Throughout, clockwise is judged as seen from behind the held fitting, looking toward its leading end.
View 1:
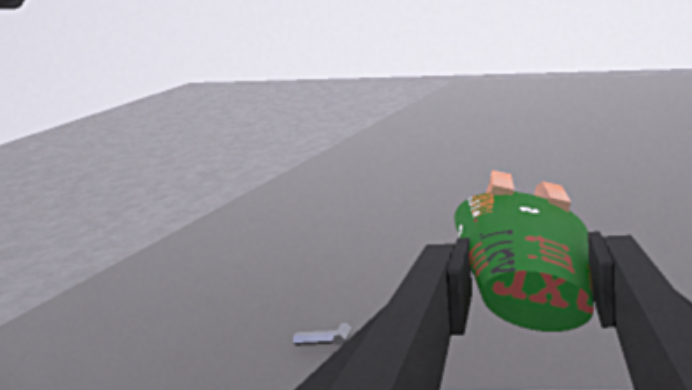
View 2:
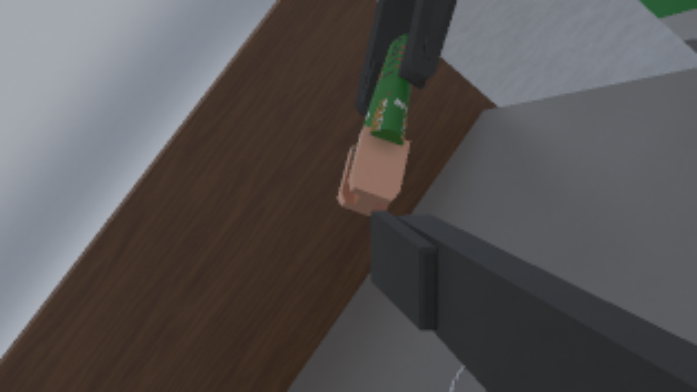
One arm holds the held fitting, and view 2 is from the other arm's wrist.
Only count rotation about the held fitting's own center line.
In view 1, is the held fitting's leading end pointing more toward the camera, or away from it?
away

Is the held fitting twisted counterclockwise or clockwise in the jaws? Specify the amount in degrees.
16° clockwise

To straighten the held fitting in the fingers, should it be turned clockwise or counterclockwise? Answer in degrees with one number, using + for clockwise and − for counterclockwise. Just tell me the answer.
-16
